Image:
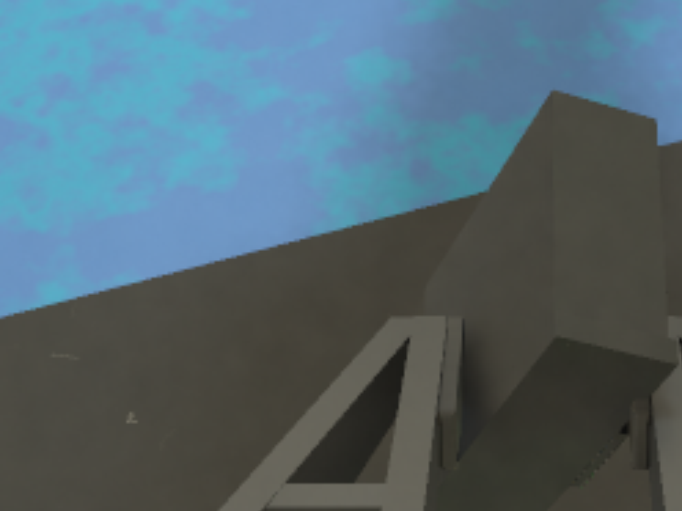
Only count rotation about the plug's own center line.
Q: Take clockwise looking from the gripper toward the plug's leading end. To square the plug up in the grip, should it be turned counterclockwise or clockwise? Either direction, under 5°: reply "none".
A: Counterclockwise
